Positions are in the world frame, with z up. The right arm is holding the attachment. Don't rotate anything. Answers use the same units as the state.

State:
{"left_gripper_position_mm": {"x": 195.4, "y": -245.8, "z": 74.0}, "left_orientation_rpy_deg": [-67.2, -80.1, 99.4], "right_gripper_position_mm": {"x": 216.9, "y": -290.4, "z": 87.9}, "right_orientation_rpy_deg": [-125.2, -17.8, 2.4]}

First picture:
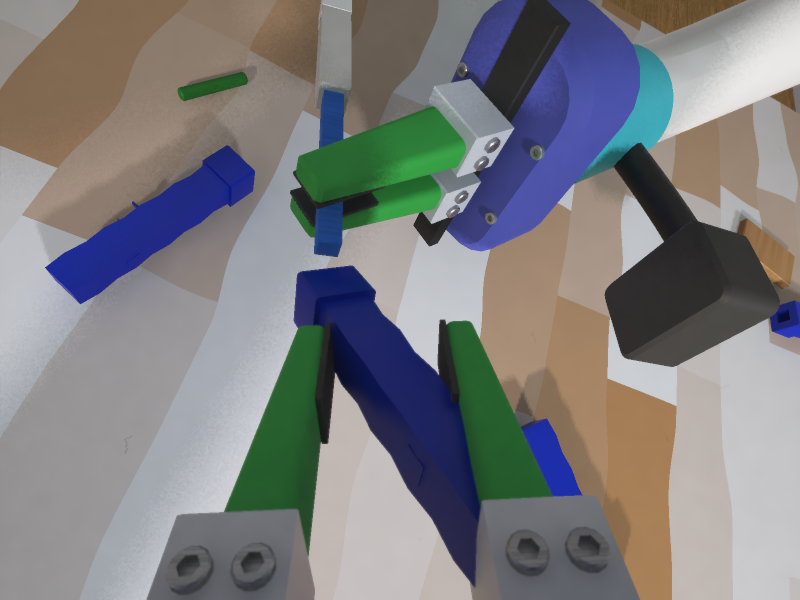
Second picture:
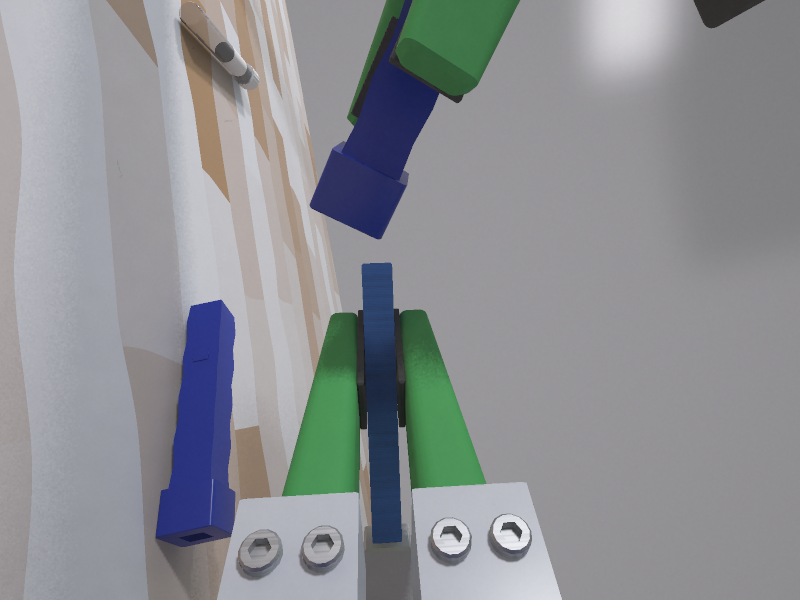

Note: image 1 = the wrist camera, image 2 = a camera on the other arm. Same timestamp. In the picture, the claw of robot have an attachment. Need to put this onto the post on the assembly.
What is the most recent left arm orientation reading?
[-67.2, -80.1, 99.4]
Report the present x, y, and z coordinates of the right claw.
{"x": 216.9, "y": -290.4, "z": 87.9}
